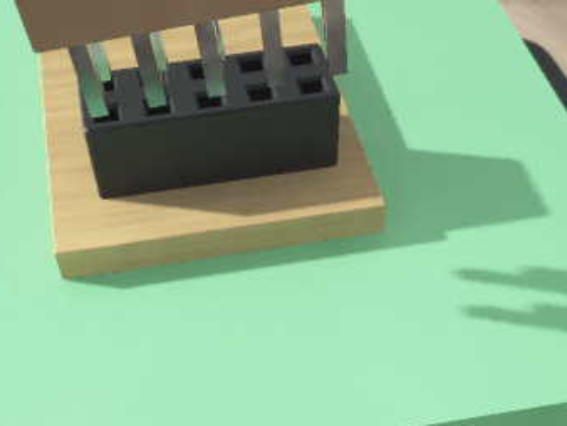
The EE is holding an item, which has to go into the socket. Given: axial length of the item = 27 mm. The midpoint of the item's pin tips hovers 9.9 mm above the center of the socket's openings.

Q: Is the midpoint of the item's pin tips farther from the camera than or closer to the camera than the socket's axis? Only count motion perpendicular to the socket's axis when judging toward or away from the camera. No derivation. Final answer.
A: Closer

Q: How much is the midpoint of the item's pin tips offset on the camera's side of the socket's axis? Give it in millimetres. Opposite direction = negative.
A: 16

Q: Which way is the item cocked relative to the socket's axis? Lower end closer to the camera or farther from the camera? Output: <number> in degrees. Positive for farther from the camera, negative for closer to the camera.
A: 0.6

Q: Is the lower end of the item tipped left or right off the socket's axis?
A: Right

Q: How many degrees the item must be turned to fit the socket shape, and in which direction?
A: 7.4° counterclockwise

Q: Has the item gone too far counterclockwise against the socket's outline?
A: No

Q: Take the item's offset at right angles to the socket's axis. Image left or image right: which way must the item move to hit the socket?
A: Image left

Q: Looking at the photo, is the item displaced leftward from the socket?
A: No

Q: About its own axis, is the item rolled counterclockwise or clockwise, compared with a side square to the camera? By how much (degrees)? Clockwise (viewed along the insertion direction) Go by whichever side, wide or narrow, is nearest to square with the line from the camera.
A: Clockwise, 4.9°
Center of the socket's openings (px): (206, 84)
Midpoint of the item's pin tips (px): (216, 73)
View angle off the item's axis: 61.9°
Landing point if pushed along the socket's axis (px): (222, 145)
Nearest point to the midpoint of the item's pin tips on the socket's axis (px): (199, 11)
